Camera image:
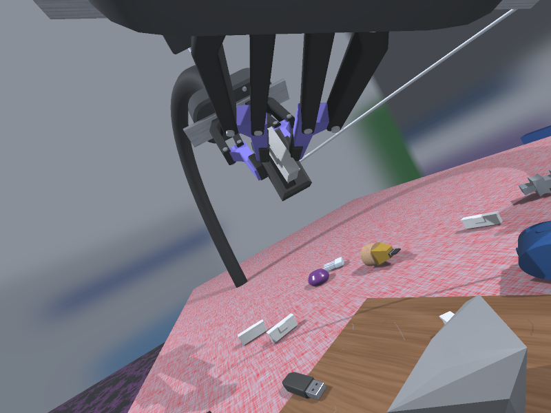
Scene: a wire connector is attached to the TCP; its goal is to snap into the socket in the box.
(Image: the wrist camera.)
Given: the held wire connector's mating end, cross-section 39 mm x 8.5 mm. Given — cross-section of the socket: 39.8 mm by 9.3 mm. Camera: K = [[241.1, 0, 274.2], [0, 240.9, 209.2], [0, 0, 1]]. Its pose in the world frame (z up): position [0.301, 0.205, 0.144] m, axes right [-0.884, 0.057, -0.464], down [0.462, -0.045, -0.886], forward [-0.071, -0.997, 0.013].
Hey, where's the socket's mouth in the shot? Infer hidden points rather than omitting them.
[279, 166]
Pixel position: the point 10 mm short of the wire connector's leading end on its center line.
[279, 152]
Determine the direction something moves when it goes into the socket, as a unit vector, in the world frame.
[0.00, -0.99, -0.13]
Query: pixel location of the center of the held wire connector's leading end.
[279, 160]
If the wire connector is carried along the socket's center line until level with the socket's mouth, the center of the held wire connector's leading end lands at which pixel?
[279, 165]
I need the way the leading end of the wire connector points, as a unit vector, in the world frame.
[0.11, -0.95, -0.30]
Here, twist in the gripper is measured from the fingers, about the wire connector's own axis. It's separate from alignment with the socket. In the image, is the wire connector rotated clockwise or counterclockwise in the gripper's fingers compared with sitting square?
counterclockwise
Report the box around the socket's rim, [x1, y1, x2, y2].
[262, 143, 296, 189]
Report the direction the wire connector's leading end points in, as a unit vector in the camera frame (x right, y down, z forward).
[-0.01, 0.36, 0.93]
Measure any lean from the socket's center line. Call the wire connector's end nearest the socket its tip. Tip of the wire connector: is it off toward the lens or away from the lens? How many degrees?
Toward the lens, 12.1°
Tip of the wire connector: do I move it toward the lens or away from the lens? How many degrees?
Away from the lens, 12.1°
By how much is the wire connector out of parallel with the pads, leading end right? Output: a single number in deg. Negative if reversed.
0.0
